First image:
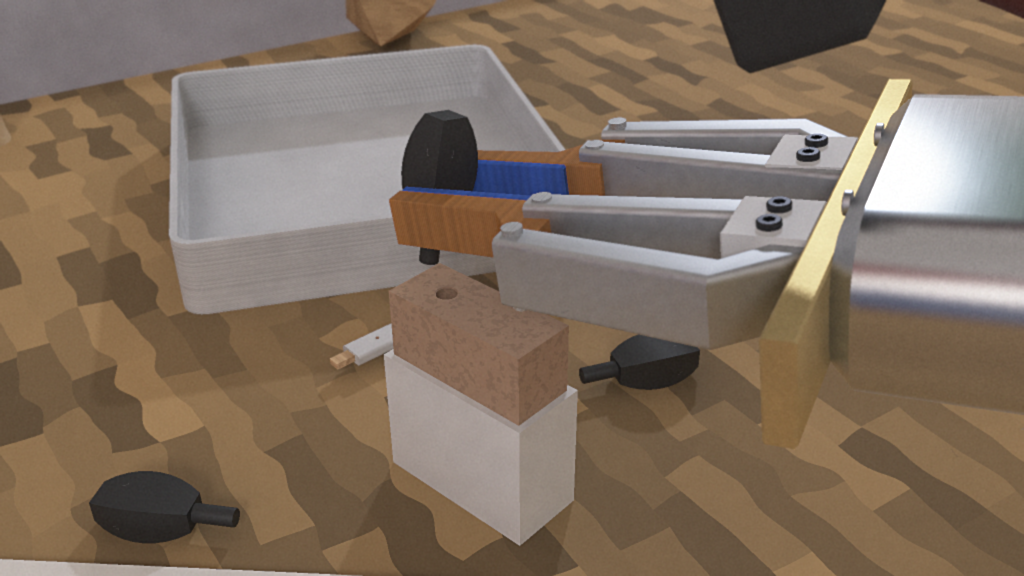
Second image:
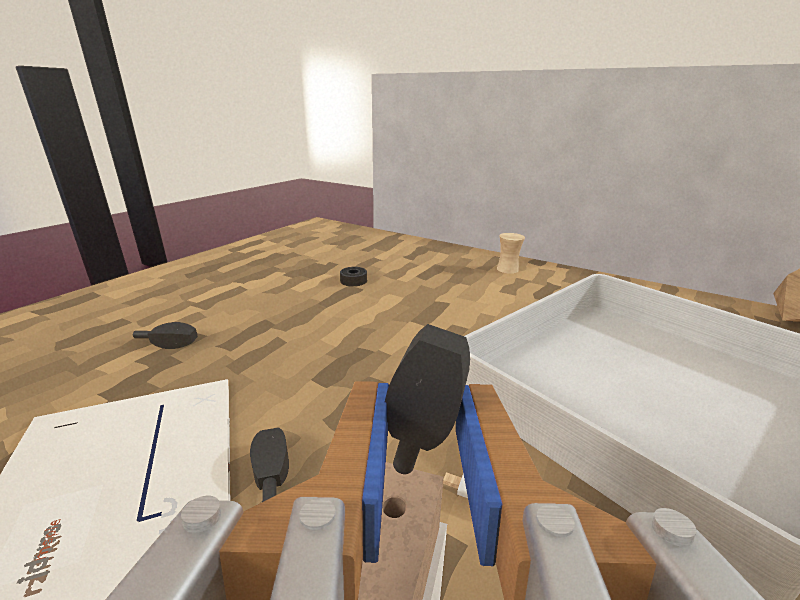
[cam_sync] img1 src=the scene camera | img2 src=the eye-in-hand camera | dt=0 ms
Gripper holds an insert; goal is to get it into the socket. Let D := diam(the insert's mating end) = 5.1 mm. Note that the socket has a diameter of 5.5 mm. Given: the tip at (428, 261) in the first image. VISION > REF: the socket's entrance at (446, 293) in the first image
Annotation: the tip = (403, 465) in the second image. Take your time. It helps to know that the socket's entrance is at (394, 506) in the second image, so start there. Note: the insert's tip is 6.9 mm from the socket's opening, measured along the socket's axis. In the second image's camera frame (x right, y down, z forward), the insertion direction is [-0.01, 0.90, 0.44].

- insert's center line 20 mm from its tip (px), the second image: (422, 406)
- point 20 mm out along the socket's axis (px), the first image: (443, 224)
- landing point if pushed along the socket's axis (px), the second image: (402, 485)
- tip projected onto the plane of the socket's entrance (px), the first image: (430, 284)
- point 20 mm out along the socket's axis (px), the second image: (395, 443)
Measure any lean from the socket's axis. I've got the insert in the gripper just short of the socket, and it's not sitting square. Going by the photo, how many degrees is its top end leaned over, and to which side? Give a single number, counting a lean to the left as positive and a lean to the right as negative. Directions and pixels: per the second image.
-11°
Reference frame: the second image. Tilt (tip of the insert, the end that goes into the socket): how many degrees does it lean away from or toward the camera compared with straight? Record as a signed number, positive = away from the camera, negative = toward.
4°
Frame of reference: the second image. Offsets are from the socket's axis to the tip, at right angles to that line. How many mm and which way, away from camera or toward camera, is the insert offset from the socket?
6 mm away from the camera.
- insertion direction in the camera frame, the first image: [0.01, 0.84, 0.54]
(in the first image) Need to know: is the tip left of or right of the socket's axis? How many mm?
left, 4 mm
